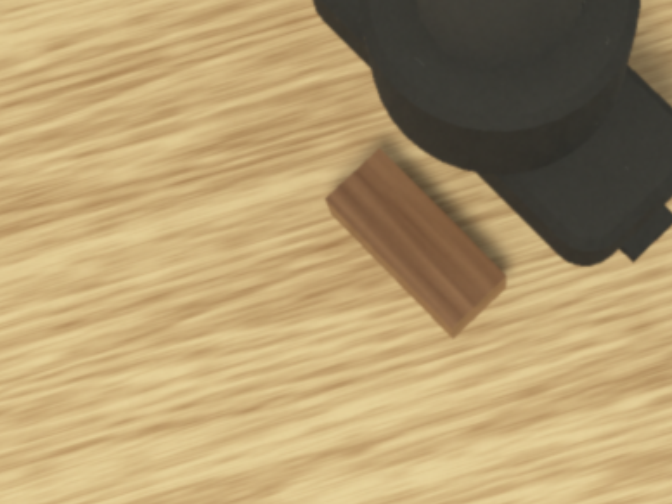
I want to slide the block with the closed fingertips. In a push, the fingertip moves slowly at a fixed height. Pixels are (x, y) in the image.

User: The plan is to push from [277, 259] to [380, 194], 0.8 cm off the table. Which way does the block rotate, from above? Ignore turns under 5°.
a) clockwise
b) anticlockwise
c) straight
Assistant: a

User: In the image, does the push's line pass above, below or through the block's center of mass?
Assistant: Above it

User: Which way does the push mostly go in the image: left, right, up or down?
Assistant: right
